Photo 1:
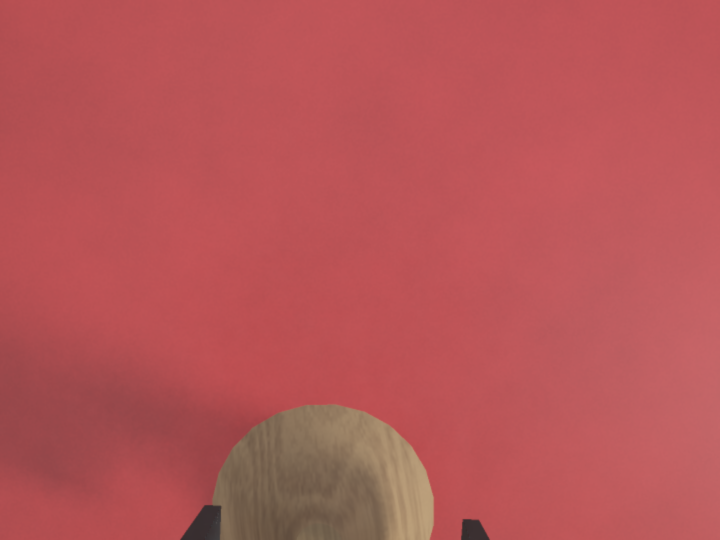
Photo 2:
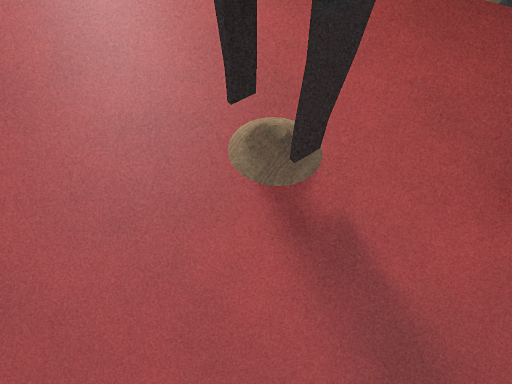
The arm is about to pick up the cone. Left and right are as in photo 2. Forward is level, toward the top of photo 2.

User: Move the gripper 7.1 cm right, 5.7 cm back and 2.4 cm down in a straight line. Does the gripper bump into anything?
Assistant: Yes
